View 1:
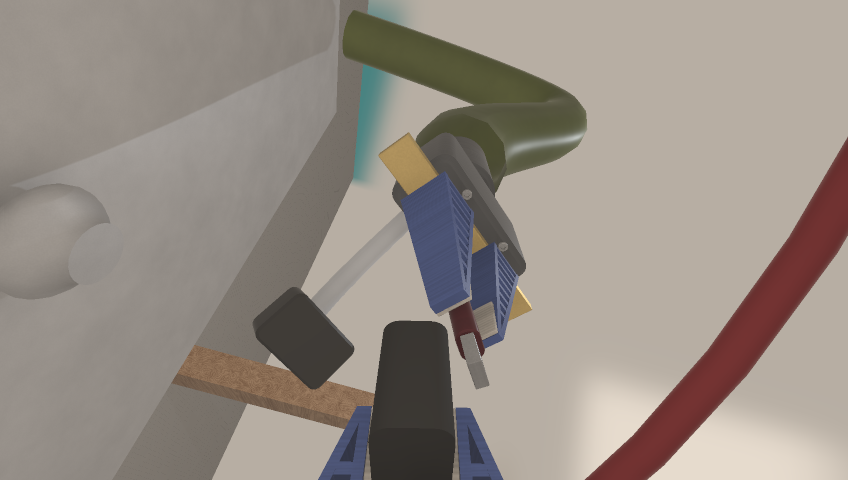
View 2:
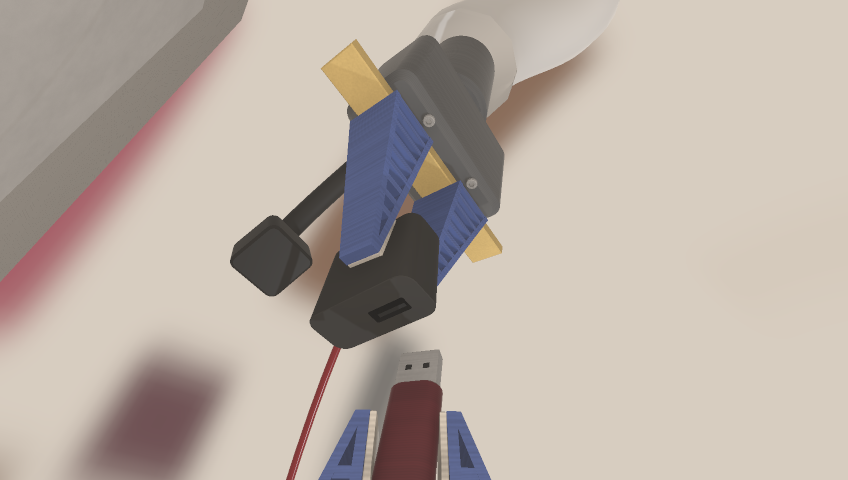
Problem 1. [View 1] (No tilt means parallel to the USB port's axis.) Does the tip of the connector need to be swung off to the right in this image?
No.
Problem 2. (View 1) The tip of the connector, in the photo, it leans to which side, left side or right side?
right
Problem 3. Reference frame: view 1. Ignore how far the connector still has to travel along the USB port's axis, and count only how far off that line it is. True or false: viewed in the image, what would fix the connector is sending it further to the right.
False
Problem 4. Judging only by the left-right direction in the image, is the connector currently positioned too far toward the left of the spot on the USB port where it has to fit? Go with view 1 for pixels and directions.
No
